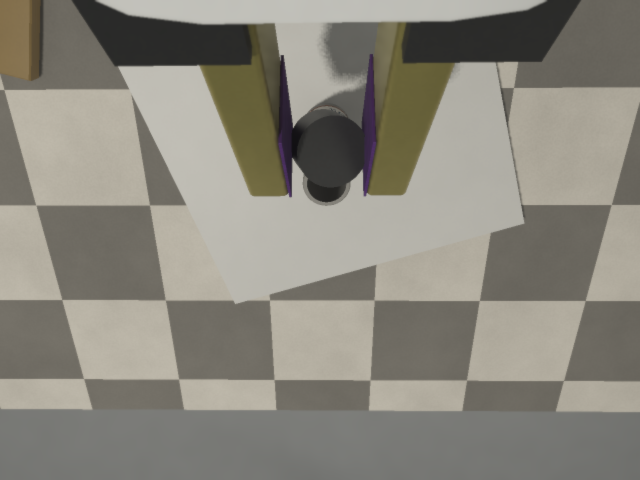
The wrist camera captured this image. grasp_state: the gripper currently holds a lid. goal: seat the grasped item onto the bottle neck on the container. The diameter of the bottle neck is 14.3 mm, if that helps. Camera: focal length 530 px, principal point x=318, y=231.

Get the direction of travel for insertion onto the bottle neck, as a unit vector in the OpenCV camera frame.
[0.01, -0.46, 0.89]

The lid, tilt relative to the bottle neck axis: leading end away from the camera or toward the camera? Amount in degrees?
away, 7 degrees

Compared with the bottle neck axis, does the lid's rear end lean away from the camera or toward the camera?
toward

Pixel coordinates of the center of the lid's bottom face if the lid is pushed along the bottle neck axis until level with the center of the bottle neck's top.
x=322, y=137

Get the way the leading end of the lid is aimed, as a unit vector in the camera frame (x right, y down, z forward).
[-0.20, -0.34, 0.92]

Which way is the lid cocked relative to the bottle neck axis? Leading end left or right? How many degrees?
left, 12 degrees

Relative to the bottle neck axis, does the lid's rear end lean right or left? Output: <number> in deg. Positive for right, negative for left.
12

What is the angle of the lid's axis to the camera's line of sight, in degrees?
16 degrees

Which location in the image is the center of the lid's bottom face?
x=322, y=142

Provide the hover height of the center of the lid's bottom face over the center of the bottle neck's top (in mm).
4.6 mm

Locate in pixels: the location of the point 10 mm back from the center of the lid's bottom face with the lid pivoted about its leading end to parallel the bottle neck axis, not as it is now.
x=322, y=154

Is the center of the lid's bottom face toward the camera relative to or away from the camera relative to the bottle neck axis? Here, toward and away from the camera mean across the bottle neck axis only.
toward

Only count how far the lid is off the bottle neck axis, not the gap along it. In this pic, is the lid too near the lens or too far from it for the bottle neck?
Too near

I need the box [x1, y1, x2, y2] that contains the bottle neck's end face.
[302, 161, 350, 206]

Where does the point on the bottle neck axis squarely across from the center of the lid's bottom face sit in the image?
x=326, y=190
